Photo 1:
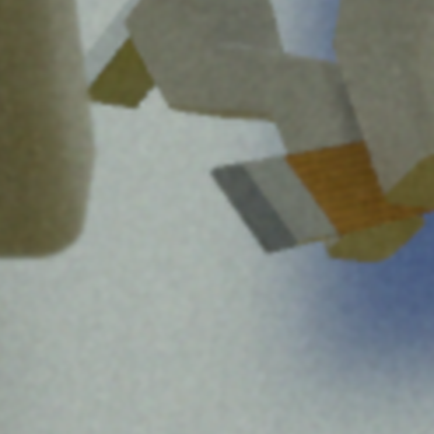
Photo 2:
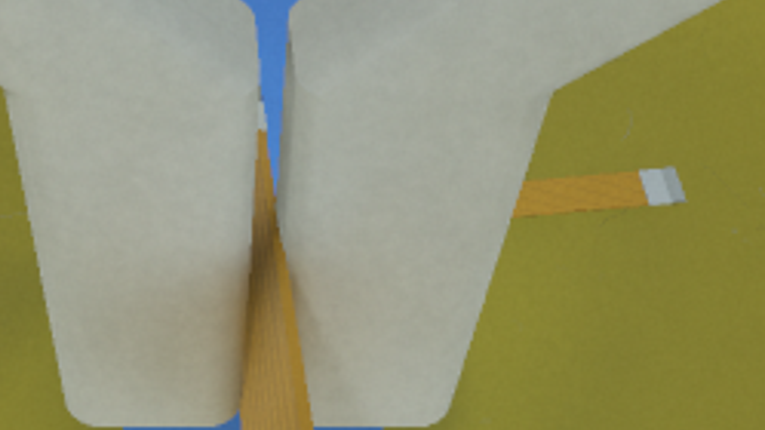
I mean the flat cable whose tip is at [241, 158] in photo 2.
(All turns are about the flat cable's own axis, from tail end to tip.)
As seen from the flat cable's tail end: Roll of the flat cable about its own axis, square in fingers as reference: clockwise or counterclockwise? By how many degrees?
clockwise, 7°
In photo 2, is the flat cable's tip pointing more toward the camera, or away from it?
away
